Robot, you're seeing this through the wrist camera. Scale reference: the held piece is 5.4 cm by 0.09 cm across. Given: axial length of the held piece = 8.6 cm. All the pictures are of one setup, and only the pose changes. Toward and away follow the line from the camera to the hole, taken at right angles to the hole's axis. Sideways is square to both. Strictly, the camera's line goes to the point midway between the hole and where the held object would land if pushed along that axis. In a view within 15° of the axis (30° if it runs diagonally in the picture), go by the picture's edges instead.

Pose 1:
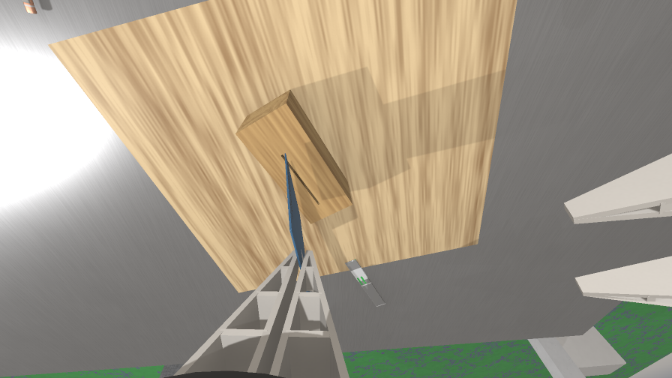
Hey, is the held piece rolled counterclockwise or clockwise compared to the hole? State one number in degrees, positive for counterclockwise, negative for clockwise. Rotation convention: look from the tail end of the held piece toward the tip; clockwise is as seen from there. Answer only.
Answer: -23

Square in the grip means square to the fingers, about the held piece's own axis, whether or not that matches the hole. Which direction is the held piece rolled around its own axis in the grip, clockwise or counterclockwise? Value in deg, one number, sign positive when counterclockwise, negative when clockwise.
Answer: +7

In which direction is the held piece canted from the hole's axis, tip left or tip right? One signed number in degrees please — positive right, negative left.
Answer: -6
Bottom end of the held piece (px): [292, 185]
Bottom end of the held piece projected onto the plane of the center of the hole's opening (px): [293, 178]

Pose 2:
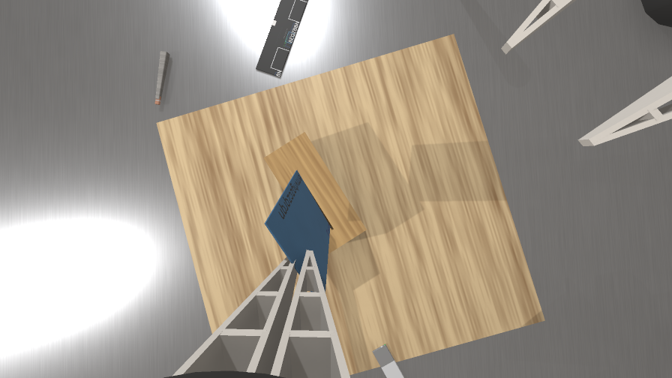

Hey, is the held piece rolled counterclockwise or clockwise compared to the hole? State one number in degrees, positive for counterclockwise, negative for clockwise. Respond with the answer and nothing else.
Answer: -6

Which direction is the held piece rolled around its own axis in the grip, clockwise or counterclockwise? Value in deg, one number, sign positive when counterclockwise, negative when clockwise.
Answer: +28

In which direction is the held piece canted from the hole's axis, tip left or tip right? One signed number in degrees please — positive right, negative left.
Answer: -1
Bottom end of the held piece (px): [313, 199]
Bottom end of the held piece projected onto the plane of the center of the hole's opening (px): [316, 199]

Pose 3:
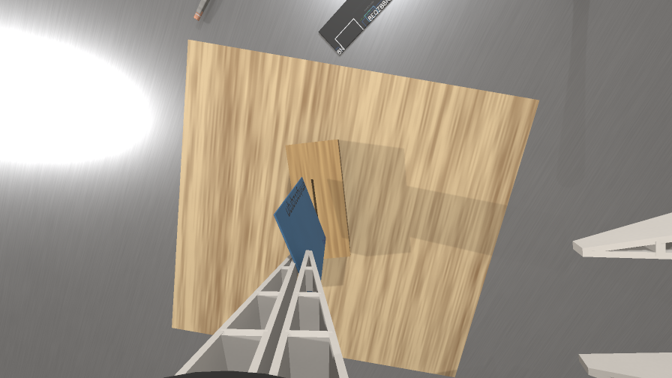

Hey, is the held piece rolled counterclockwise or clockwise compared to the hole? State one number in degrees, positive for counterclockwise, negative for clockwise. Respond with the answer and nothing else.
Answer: +13

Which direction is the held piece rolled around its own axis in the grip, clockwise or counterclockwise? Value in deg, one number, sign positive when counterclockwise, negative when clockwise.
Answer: +20

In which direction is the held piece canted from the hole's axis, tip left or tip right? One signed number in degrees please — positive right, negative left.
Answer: -3
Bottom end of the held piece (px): [313, 208]
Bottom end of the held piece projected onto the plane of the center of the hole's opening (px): [315, 205]

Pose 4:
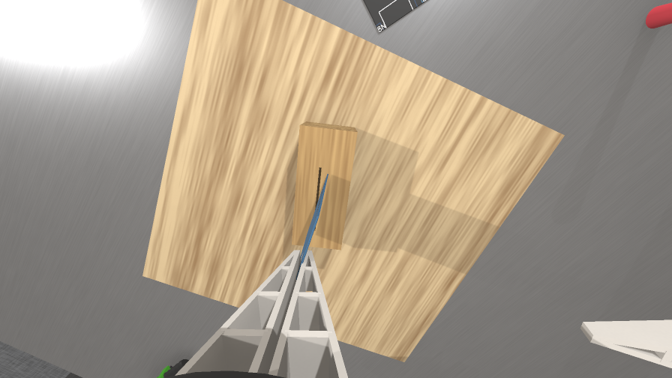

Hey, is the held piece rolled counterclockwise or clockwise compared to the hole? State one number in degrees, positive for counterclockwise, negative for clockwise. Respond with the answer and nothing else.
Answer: -12

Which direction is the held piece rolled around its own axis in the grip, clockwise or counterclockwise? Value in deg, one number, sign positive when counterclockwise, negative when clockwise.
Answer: -18

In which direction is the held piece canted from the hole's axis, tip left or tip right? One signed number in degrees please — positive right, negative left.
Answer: +1
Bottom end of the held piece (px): [317, 205]
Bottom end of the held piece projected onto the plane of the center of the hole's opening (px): [317, 203]

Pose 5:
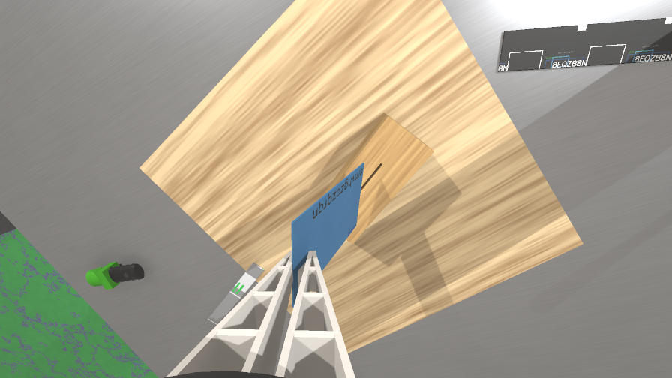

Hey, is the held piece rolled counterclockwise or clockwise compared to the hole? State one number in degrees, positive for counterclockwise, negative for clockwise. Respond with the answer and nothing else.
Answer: +29

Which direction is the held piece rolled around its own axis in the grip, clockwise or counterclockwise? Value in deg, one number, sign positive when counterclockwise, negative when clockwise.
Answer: -4

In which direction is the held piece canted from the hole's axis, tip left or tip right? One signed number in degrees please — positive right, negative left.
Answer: +21
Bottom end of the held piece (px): [359, 196]
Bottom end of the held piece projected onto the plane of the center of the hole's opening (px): [359, 190]

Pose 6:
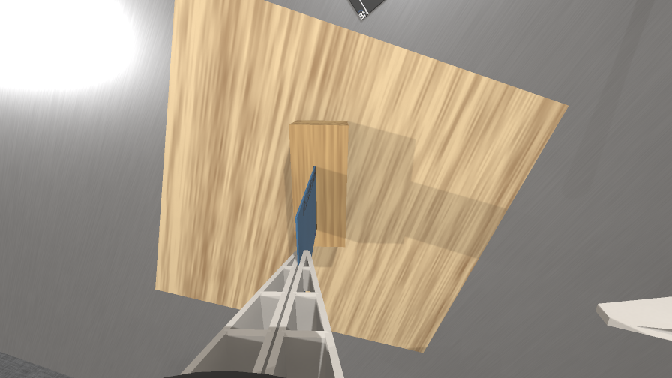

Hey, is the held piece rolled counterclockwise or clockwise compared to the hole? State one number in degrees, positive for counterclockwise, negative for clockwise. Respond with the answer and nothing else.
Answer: 0

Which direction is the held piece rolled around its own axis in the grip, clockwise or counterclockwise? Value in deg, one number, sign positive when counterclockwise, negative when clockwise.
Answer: 0

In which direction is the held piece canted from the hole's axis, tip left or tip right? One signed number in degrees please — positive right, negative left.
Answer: 0
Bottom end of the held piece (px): [315, 199]
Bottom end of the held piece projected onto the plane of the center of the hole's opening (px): [315, 199]

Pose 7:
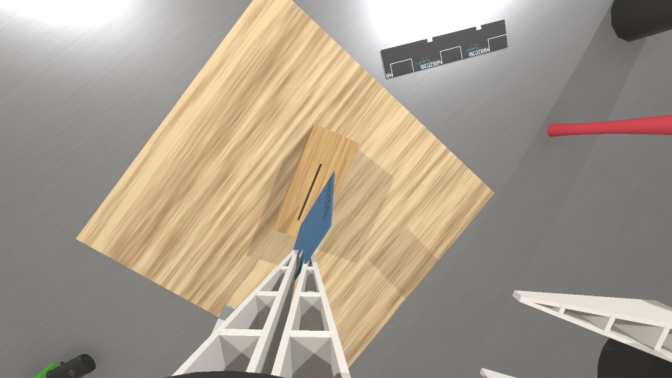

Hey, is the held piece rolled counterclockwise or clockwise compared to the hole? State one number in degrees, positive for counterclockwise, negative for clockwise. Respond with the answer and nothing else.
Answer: -7

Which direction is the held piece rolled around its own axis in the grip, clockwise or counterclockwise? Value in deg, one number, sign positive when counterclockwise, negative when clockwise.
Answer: -30

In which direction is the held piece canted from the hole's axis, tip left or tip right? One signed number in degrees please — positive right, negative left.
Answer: +9
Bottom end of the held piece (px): [317, 199]
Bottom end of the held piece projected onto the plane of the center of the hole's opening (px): [314, 192]

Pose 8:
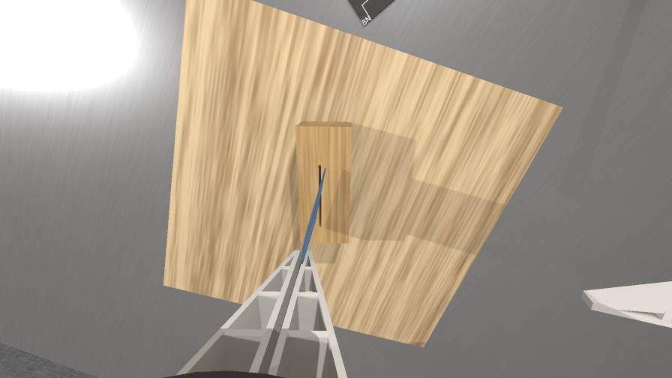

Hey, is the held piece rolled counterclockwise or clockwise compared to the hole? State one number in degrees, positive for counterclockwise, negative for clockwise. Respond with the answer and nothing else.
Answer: -16

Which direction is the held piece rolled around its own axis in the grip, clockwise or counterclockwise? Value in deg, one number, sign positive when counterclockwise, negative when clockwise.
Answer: -16

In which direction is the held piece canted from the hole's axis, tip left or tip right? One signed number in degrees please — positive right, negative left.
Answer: 0
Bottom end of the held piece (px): [316, 199]
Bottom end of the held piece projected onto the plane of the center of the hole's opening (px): [317, 195]
